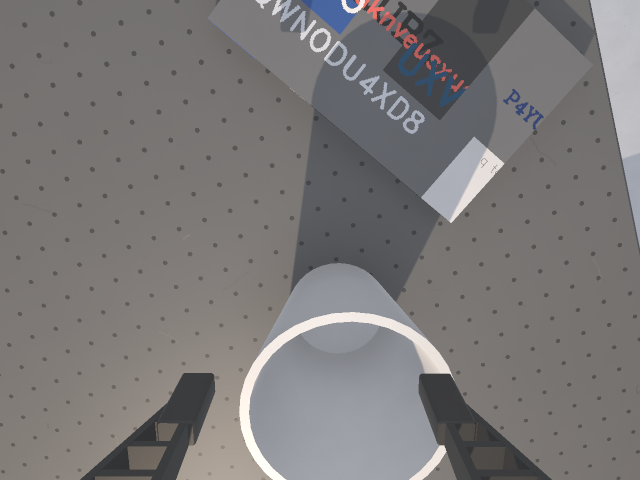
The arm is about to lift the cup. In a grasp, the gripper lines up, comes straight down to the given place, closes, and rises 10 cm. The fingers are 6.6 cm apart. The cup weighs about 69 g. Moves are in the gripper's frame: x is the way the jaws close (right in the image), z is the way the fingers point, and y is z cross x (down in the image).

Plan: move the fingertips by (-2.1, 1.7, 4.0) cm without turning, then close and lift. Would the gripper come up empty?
No.

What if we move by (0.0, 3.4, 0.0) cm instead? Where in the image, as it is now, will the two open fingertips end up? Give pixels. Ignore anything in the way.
(219, 471) and (413, 471)

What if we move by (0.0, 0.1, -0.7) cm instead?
(210, 398) and (422, 399)
